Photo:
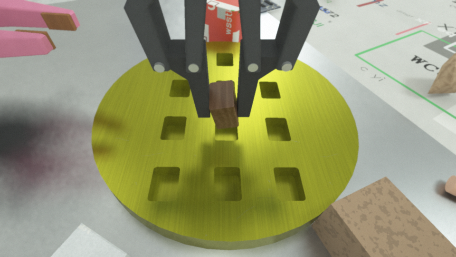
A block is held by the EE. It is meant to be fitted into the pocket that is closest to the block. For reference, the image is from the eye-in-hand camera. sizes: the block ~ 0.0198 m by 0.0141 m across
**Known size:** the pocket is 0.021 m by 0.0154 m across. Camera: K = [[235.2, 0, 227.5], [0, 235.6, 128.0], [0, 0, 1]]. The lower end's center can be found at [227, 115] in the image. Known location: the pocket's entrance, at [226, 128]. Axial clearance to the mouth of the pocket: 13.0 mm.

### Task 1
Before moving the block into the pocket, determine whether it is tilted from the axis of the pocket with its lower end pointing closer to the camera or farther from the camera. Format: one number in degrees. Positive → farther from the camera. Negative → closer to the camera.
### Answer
9.5
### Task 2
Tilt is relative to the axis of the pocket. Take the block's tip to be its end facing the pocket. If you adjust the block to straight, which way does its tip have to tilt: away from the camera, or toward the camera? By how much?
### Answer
Toward the camera, 9.5 degrees
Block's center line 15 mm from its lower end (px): [223, 100]
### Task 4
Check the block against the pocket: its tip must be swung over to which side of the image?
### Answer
Left
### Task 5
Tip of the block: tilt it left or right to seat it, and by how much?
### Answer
Left by 11.4°
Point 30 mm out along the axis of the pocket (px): [228, 94]
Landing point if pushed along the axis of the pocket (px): [226, 128]
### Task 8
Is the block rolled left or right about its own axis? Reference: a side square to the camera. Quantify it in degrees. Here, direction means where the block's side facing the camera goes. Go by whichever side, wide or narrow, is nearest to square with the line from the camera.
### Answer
11.8° left
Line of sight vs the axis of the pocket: 40.7°
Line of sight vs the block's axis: 36.0°
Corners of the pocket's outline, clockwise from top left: [215, 116], [236, 117], [238, 140], [214, 140]
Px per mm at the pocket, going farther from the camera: 1.1
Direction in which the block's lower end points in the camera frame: [0.16, 0.52, 0.84]
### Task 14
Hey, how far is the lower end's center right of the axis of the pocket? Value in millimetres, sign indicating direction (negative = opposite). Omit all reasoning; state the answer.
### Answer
0.2
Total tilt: 14.7°
